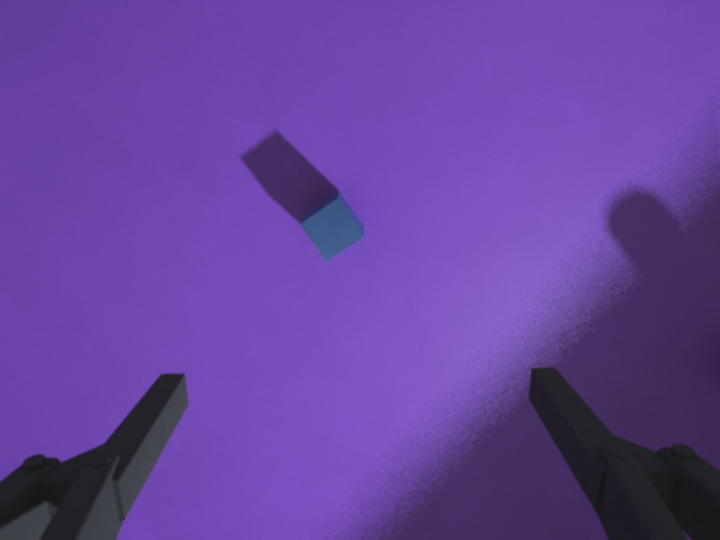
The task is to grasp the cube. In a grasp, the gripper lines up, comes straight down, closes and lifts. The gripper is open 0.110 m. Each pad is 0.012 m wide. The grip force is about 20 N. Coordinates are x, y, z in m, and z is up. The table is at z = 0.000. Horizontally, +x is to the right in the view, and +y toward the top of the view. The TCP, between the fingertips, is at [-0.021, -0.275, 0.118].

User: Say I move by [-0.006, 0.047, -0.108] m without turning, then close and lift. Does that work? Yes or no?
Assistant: No

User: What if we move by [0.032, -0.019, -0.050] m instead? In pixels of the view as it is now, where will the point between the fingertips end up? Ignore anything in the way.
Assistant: [432, 365]

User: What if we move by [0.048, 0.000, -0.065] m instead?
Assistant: [467, 310]

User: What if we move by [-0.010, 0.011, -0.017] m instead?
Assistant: [328, 333]

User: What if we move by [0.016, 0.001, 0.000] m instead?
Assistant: [408, 382]

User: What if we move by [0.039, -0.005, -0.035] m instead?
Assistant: [459, 351]

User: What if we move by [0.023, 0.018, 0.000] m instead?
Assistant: [434, 334]

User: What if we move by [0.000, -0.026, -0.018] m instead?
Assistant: [358, 424]

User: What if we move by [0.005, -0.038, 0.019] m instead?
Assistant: [376, 525]
